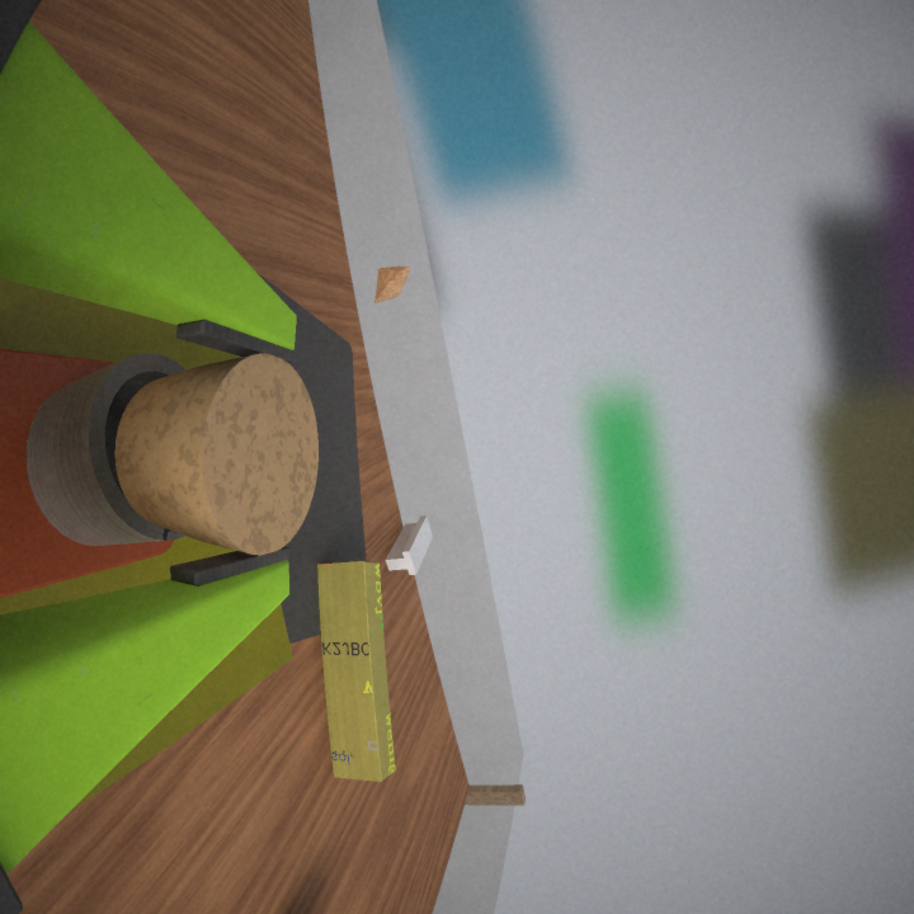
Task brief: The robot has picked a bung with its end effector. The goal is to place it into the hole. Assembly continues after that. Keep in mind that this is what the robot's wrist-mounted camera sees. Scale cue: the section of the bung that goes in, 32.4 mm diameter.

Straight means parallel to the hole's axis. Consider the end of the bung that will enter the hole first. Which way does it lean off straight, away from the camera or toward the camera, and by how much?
Away from the camera, 2°
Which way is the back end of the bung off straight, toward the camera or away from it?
Toward the camera, by 2°.
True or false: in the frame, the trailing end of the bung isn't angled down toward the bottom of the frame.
False
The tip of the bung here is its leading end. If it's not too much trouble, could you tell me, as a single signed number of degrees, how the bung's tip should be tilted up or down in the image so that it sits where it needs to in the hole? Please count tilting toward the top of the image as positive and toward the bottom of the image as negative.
-10°
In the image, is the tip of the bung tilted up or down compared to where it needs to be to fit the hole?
up
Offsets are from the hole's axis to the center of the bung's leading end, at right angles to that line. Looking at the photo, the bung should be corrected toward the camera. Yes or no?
No
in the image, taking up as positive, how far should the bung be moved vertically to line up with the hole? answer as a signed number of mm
+1.8 mm
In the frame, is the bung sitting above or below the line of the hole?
Below
